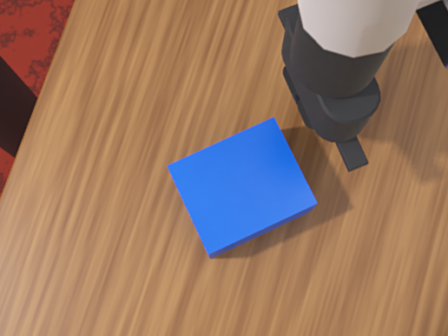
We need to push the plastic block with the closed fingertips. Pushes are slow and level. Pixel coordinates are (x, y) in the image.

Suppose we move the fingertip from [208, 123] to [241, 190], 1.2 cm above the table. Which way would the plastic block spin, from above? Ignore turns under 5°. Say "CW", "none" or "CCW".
none
